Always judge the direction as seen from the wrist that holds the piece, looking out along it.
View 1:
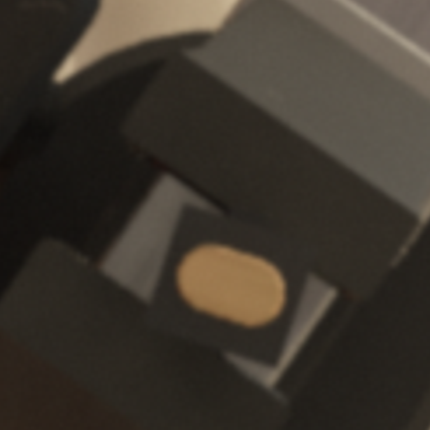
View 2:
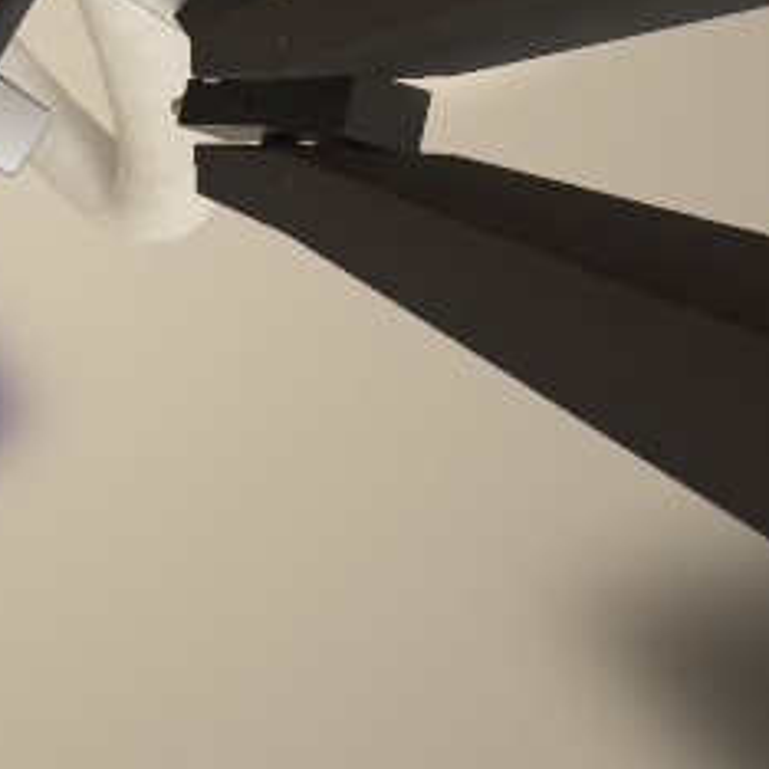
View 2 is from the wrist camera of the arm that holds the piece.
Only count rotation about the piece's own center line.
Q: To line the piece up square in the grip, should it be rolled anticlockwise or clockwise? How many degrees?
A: 16° anticlockwise
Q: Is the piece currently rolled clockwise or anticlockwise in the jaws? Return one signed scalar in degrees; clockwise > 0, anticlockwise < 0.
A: 16
